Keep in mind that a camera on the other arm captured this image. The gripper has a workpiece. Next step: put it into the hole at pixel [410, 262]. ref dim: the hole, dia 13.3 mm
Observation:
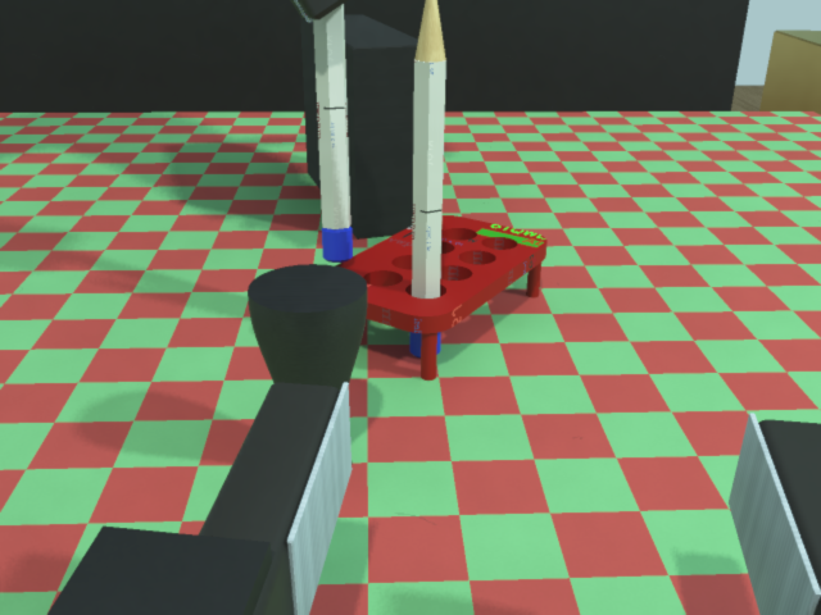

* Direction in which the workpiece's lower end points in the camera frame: [0.01, 0.95, 0.33]
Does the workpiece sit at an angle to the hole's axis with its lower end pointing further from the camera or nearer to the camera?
Nearer
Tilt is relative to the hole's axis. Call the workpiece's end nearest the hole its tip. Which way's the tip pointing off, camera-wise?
Toward the camera.
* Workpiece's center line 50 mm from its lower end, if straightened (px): [333, 113]
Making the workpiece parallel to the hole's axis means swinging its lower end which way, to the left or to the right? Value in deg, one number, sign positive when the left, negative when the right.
1
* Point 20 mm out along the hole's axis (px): [411, 207]
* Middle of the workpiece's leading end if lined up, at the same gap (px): [410, 255]
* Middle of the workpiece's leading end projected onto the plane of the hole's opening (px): [338, 265]
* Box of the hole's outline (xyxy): [391, 255, 429, 269]
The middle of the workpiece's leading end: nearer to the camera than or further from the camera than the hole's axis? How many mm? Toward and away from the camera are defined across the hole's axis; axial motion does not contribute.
Nearer, 2.8 mm
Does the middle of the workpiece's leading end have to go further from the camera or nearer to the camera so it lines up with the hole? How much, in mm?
Further, 2.8 mm
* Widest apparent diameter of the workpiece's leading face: 24 px
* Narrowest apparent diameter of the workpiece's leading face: 6 px
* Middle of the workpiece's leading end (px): [338, 259]
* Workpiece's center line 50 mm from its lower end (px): [332, 110]
